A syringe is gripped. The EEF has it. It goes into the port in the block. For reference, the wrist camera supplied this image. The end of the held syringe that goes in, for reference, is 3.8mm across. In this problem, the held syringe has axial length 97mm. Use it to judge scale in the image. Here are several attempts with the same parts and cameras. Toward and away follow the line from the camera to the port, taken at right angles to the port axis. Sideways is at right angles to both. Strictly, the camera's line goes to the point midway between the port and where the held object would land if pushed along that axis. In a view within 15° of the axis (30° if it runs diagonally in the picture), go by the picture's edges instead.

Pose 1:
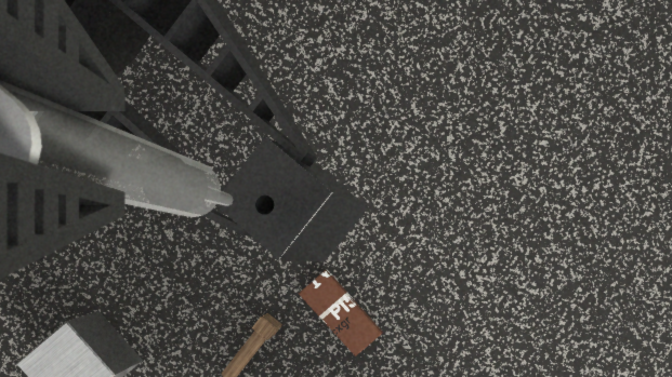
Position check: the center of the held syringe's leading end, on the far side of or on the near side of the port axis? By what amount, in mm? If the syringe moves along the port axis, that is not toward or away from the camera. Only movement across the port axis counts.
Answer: 5.8 mm to the far side
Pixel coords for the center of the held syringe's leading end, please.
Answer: (226, 199)
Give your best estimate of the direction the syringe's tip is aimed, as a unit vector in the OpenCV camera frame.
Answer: [0.01, 0.00, 1.00]

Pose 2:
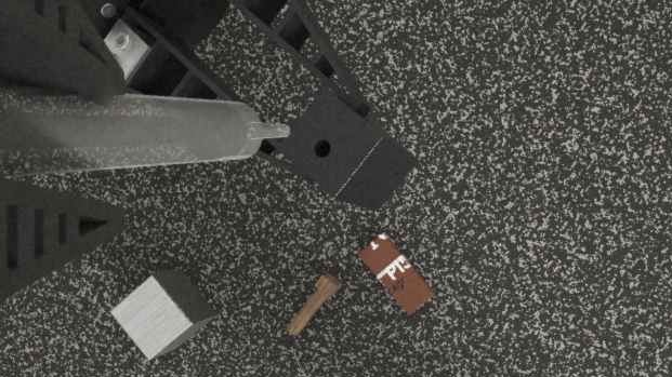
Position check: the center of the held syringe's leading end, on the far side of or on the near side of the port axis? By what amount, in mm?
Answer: 2.9 mm to the near side
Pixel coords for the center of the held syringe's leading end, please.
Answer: (284, 130)
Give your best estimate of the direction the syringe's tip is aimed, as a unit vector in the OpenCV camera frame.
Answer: [0.27, -0.22, 0.94]

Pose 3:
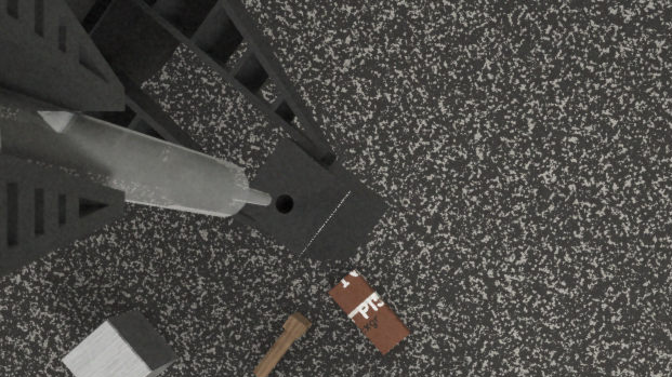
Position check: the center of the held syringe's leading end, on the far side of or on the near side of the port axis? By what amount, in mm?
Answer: 0.0 mm
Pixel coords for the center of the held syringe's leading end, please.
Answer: (265, 199)
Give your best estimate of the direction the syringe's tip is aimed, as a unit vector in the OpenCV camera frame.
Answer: [0.18, 0.00, 0.98]

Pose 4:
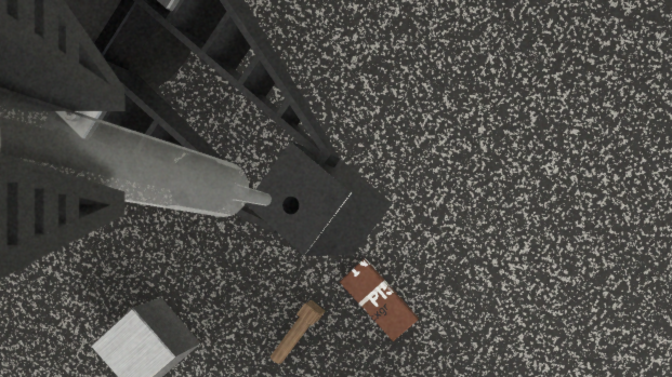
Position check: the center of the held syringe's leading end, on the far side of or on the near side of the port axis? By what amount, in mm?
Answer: 4.1 mm to the near side
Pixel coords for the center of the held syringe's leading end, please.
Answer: (265, 199)
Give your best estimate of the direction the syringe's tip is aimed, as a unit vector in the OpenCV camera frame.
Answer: [0.18, 0.00, 0.98]

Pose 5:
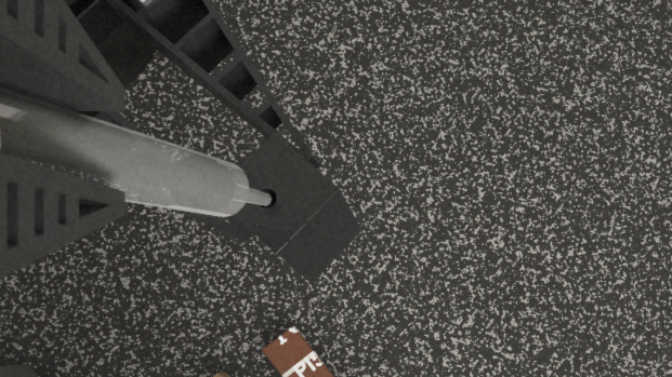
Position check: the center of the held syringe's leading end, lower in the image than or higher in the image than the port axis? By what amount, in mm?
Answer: 1.3 mm lower
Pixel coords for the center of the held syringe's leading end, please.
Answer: (265, 199)
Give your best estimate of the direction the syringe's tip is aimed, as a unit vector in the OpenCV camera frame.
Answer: [0.18, 0.00, 0.98]

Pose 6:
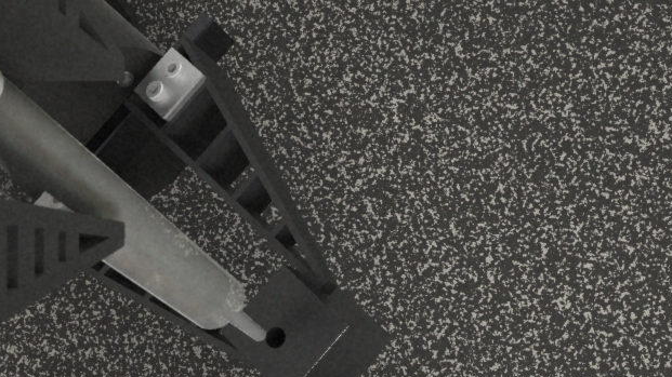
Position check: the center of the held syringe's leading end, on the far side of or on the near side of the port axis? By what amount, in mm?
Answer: 2.1 mm to the far side
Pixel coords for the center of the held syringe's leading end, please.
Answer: (260, 335)
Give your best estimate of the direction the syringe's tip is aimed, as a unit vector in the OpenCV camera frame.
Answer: [0.19, 0.46, 0.86]
